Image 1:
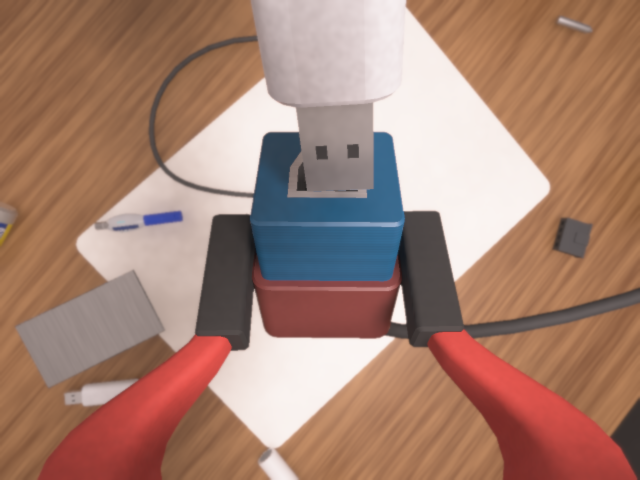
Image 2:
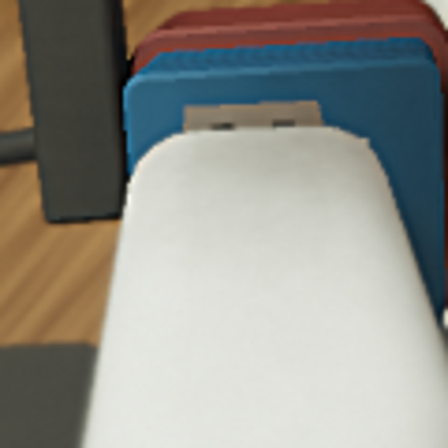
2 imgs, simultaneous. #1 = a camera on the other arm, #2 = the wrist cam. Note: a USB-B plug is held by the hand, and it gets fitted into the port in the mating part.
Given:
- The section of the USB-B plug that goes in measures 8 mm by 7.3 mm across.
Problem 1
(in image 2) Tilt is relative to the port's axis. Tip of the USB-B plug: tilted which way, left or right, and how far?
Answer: 5° to the left

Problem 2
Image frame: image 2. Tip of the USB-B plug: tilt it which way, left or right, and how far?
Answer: 5° to the right

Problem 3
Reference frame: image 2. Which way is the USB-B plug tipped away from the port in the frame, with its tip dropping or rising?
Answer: rising

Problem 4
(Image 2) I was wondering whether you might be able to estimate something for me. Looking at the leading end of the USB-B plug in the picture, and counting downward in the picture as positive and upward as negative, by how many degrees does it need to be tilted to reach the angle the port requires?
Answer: +6°

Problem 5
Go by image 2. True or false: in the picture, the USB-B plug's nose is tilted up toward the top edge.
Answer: True

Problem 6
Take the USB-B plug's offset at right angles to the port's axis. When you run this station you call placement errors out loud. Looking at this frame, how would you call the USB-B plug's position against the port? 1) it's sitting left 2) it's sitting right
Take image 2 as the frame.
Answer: 1

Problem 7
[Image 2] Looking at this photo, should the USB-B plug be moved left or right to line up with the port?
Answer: It should be moved right.

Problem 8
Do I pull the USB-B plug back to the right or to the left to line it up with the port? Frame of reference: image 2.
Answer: right

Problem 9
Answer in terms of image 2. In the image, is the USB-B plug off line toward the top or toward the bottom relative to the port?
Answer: Toward the top

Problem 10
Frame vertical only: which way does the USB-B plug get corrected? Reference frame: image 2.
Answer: Toward the bottom

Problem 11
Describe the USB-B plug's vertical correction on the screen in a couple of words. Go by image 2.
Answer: Move it down
